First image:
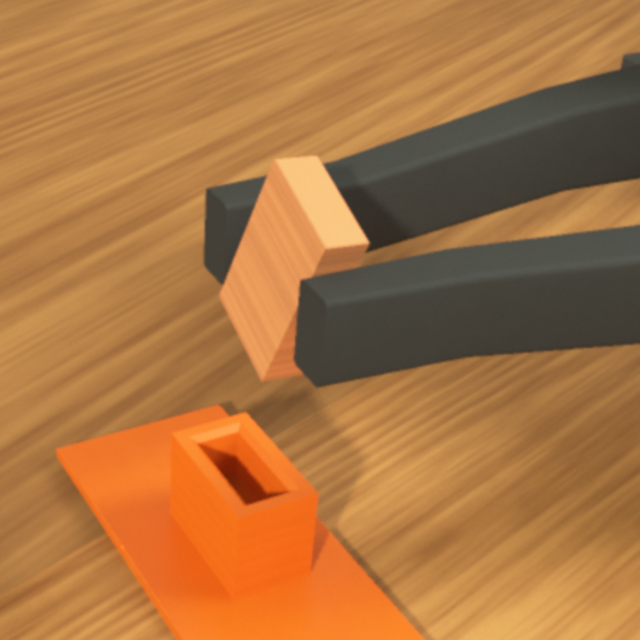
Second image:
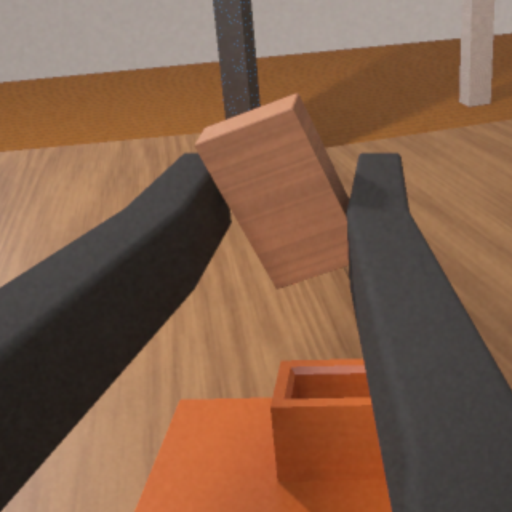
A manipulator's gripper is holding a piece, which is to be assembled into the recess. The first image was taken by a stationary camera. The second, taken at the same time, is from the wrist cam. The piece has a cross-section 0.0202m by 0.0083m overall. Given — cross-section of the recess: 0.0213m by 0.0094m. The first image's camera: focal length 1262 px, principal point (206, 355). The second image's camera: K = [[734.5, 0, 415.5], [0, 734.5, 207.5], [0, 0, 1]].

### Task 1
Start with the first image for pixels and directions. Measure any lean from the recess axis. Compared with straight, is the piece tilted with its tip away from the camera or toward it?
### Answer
It's tilted with its tip away from the camera.
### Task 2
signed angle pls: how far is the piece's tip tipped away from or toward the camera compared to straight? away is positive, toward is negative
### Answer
+16°
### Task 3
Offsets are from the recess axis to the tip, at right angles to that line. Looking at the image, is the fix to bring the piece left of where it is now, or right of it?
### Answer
The fix is to bring it left.
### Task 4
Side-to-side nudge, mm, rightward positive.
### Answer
-2 mm
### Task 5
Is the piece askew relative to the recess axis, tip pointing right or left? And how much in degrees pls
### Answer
left, 14°
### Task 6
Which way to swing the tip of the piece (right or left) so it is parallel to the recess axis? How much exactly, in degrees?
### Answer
right, 14°
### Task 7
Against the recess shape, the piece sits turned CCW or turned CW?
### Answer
CW
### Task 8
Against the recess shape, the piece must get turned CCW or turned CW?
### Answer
CCW
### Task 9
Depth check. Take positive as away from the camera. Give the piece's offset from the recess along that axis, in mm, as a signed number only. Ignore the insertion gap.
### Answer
-1
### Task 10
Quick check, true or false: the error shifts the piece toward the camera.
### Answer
True
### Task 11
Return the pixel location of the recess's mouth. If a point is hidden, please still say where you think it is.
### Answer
(242, 462)
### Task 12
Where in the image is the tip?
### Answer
(259, 335)
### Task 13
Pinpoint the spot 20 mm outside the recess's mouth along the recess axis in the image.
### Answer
(247, 378)
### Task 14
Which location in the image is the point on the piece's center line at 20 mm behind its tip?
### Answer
(293, 261)
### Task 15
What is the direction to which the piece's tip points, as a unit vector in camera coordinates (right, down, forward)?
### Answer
[-0.25, 0.62, 0.75]
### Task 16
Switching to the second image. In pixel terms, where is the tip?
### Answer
(323, 264)
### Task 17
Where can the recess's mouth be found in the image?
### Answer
(339, 381)
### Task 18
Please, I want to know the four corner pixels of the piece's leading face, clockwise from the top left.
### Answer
(282, 268), (368, 239), (367, 260), (276, 290)
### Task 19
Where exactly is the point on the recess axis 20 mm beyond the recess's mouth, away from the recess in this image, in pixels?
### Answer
(336, 305)
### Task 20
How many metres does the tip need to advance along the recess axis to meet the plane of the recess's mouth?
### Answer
0.030 m
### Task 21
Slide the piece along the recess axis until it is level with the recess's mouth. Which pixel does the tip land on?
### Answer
(330, 383)
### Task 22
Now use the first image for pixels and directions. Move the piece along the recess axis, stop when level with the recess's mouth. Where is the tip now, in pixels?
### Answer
(251, 467)
